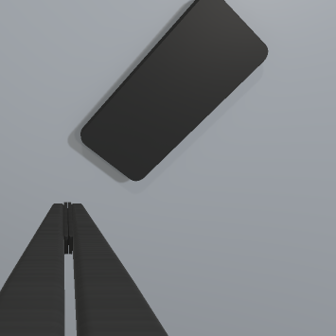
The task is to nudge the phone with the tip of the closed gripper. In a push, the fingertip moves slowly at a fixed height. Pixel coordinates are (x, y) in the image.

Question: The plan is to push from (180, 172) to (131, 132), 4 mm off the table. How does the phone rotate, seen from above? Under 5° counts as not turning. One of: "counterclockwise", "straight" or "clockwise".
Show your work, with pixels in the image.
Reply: In the image, it goes mostly left.
The center of mass is at (167, 96).
The push's line passes below the center of mass.
Pushing left, below the center of mass, turns it clockwise.
Answer: clockwise
